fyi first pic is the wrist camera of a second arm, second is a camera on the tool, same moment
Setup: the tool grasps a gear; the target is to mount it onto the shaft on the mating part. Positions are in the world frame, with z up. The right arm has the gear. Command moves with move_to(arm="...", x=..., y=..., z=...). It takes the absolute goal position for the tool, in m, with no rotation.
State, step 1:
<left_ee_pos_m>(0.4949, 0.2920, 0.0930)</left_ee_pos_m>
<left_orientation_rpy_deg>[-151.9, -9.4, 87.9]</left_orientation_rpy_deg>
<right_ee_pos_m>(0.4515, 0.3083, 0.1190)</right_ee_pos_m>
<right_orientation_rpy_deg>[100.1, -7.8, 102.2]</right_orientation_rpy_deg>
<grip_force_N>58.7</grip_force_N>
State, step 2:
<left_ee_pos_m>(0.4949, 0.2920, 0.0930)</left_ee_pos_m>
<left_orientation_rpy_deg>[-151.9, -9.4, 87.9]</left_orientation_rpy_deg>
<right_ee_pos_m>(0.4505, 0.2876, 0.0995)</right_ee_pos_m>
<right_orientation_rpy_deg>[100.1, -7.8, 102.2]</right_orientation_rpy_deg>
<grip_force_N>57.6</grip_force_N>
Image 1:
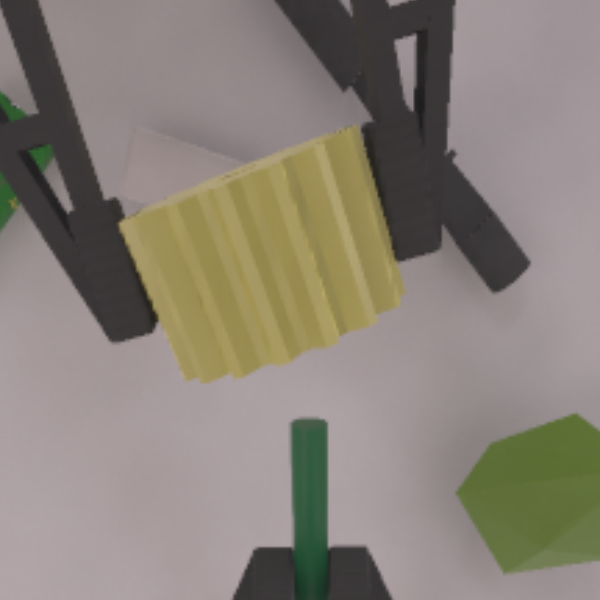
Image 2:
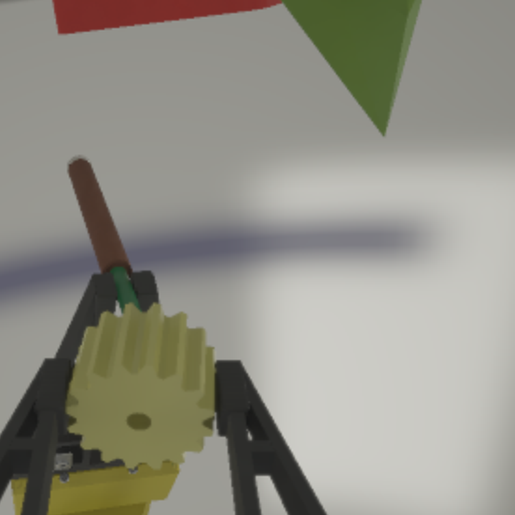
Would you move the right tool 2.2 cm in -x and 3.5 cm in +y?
move_to(arm="right", x=0.4285, y=0.3226, z=0.0995)
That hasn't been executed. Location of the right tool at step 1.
(0.4515, 0.3083, 0.1190)
